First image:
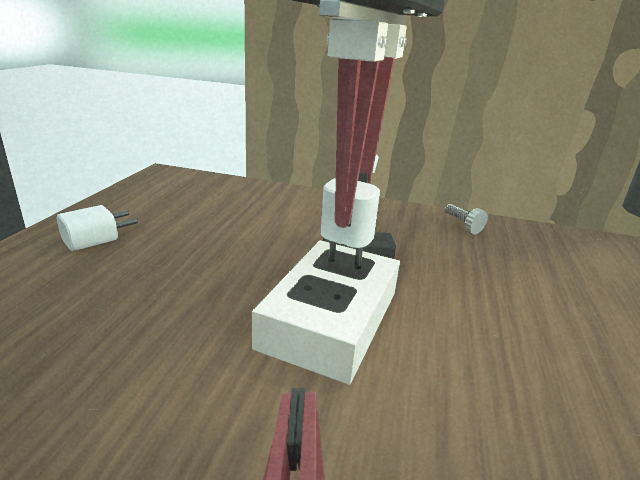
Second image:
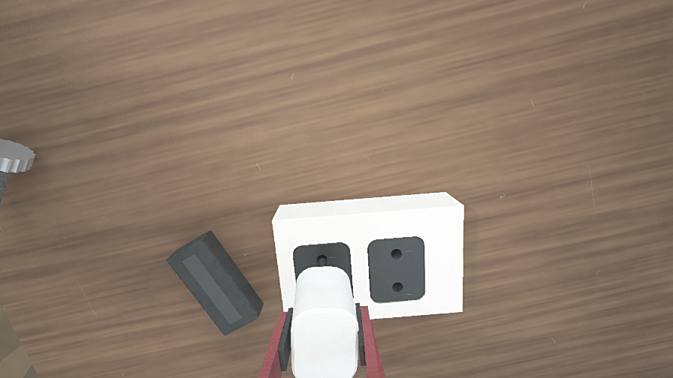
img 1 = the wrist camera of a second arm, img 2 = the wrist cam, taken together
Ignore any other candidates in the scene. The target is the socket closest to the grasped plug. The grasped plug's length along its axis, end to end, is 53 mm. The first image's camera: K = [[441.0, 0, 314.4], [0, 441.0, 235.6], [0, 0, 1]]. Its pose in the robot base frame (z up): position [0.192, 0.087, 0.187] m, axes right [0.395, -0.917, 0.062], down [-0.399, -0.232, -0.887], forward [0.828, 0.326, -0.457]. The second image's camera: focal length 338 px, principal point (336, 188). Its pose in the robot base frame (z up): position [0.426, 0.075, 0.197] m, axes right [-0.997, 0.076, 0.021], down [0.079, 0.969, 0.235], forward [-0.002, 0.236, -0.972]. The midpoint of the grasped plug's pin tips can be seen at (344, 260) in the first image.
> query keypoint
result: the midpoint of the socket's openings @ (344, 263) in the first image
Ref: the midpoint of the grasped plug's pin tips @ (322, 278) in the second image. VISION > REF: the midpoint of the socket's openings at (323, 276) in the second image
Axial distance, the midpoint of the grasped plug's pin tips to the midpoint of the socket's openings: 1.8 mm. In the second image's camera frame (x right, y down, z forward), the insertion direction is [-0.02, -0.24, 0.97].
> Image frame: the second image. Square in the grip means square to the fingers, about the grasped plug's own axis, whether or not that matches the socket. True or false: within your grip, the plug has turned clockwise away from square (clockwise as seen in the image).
True
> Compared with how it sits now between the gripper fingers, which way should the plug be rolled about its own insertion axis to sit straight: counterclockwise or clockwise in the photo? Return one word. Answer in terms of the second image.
counterclockwise
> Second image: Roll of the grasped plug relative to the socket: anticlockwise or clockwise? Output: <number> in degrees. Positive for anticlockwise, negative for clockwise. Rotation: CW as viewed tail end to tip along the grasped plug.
-5.0
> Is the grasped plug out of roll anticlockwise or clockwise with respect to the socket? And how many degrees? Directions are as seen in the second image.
Clockwise, 5.0°
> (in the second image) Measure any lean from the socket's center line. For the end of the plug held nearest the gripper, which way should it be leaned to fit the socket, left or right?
left
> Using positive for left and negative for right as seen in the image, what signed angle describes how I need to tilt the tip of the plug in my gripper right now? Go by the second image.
-2.2°
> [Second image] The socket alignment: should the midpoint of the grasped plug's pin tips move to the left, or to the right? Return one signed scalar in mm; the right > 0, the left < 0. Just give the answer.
+0.6
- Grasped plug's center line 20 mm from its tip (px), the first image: (347, 234)
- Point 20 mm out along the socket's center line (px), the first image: (347, 237)
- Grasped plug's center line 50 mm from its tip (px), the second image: (324, 344)
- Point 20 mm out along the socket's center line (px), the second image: (322, 297)
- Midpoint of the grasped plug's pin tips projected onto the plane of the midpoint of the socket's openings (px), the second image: (322, 276)
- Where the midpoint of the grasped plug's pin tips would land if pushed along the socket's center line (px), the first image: (344, 263)
